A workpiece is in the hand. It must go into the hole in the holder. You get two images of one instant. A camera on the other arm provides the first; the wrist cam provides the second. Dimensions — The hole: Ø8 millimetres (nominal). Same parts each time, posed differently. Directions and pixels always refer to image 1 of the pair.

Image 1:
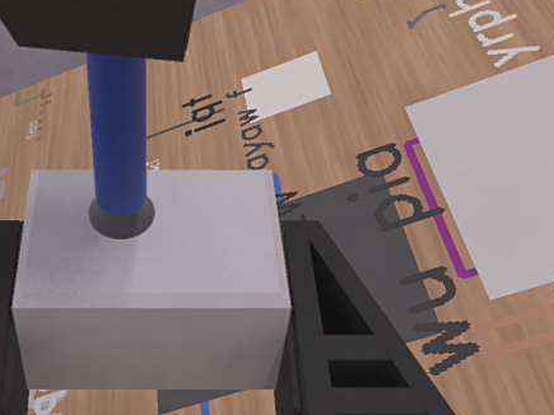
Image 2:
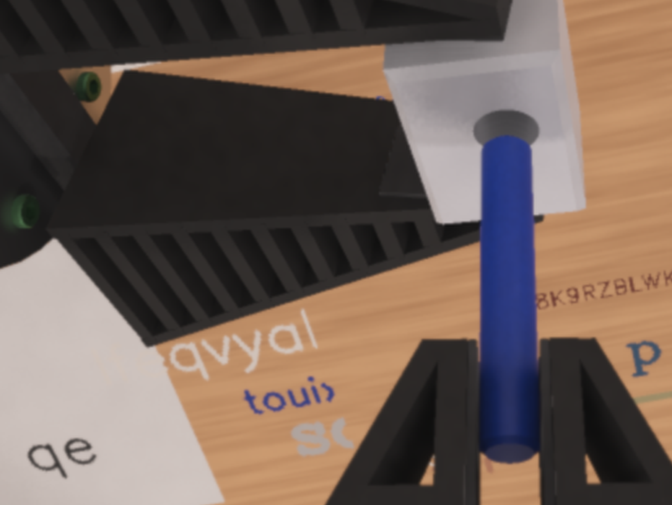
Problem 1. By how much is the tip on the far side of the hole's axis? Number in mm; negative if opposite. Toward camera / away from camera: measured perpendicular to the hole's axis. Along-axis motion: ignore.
0.0
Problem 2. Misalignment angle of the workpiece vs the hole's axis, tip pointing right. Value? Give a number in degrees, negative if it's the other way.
0
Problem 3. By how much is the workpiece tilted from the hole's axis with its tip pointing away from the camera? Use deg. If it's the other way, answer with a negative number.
0
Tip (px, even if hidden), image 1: [121, 198]
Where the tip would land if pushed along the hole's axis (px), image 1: [121, 212]

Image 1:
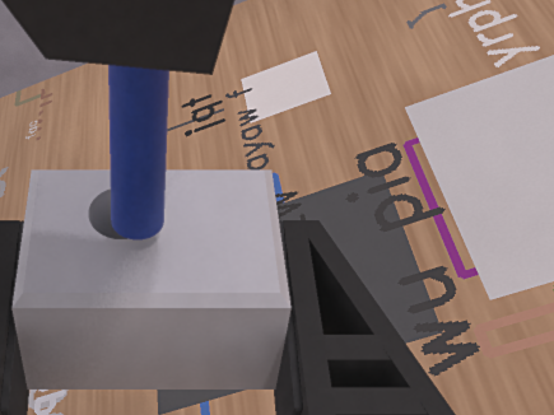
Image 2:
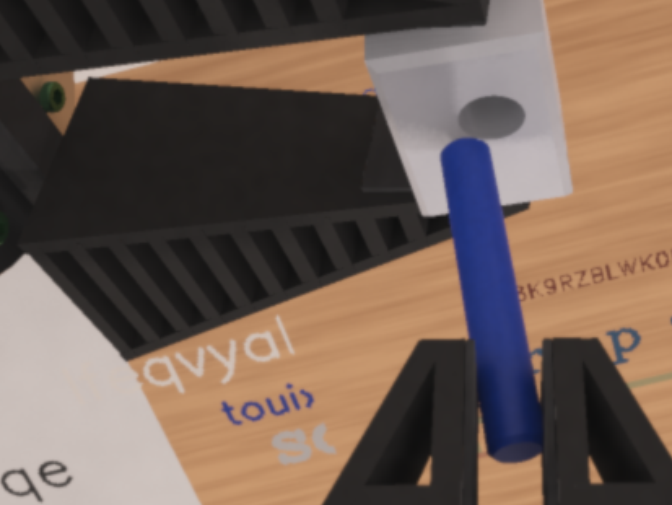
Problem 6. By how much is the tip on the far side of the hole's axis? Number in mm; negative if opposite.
-3.8
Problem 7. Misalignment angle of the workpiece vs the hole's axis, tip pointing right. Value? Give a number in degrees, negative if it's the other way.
-1
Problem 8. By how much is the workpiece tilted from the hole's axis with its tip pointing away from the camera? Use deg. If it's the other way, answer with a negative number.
-5
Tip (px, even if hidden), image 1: [137, 223]
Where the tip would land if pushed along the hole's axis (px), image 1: [137, 237]

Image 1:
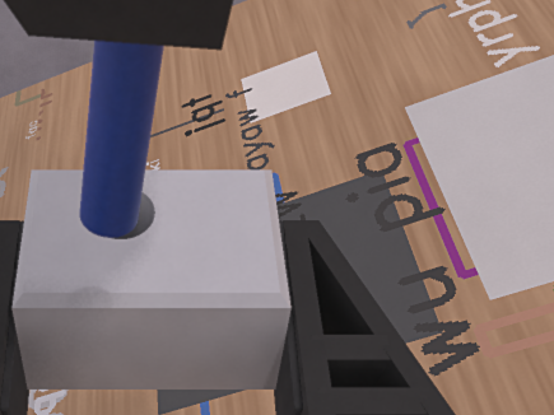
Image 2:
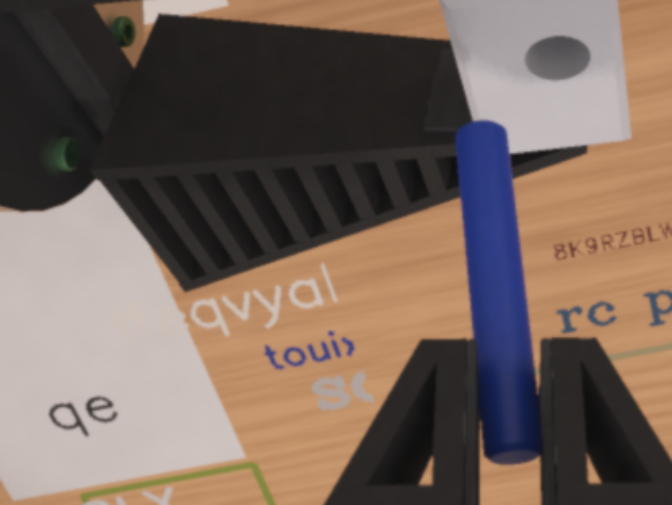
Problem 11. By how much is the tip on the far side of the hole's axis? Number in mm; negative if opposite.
-9.3
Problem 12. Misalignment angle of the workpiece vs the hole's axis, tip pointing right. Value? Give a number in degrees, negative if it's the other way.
-7
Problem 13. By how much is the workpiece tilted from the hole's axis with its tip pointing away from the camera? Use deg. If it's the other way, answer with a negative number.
-3
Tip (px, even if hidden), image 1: [108, 219]
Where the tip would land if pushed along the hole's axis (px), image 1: [111, 279]

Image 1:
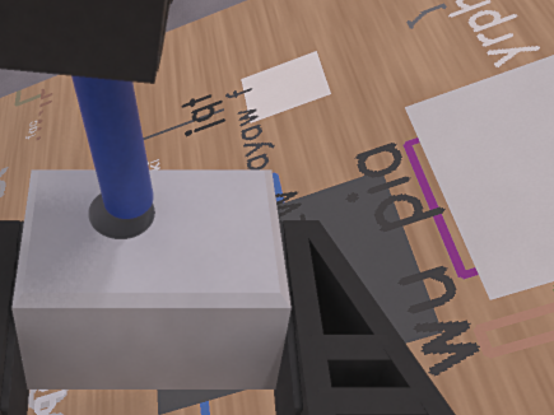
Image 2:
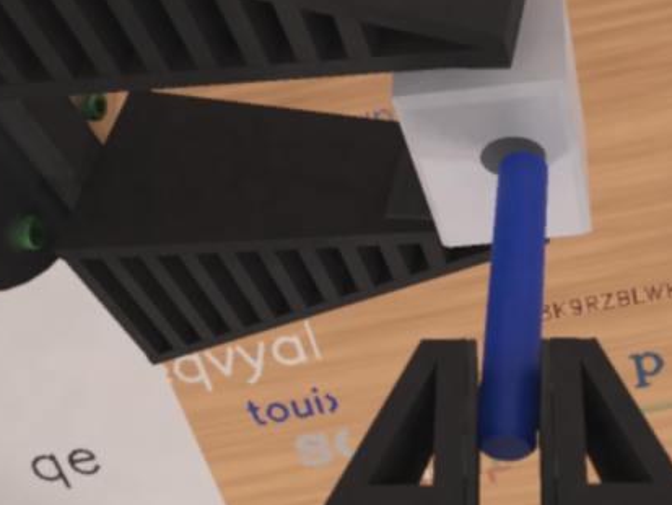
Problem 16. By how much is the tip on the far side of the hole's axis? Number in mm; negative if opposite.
1.1
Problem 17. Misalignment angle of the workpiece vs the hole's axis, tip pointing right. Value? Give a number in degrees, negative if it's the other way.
7
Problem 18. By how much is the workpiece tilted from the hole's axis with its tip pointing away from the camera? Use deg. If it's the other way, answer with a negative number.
2
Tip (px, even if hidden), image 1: [129, 201]
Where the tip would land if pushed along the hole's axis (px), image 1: [129, 205]
